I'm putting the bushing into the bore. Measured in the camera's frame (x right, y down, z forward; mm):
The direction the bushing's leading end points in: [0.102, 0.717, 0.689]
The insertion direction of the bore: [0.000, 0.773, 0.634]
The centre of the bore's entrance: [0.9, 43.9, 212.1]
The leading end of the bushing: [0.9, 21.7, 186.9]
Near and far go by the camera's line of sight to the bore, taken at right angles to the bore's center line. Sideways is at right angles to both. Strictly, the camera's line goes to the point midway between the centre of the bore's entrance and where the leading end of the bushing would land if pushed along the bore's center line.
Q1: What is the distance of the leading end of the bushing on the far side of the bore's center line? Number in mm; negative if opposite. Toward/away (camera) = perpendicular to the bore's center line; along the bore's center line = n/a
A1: -5.5
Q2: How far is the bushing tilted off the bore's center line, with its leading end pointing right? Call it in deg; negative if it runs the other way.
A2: 5.8
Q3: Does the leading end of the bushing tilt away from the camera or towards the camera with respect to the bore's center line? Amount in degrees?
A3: away, 4.5 deg
